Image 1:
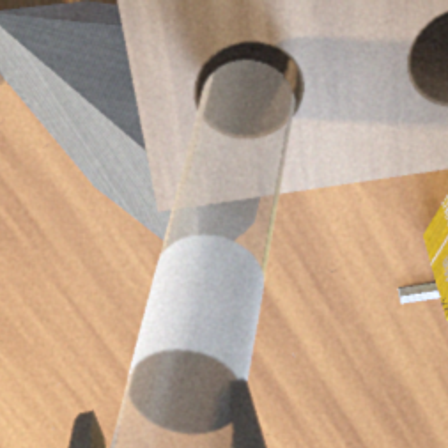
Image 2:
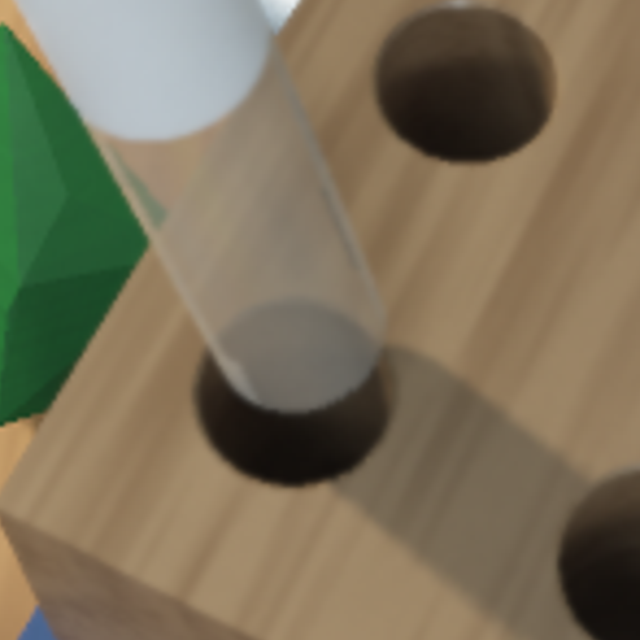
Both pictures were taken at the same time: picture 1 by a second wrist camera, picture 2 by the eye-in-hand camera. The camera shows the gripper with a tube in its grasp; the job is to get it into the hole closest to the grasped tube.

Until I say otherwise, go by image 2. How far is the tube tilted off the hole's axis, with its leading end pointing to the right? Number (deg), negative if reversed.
9.7
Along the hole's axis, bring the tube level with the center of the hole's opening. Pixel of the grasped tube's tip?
(306, 366)
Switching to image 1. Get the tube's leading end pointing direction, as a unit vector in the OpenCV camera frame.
[0.17, -0.71, 0.69]
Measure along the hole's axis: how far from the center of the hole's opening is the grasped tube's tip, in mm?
6 mm
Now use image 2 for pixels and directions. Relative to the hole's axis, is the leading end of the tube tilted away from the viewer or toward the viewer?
Toward
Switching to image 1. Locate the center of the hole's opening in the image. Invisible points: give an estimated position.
(249, 91)
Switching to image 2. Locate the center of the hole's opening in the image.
(295, 391)
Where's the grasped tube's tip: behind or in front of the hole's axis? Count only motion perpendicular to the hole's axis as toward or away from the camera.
Behind
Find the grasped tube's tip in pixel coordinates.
(304, 337)
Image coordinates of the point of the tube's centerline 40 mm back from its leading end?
(169, 58)
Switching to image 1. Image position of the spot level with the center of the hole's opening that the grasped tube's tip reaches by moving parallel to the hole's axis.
(246, 77)
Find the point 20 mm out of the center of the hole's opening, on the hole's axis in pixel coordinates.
(259, 164)
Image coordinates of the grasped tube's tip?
(249, 98)
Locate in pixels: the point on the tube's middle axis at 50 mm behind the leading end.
(199, 325)
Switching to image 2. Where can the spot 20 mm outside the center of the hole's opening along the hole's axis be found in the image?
(283, 289)
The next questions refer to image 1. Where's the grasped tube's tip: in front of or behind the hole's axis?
In front
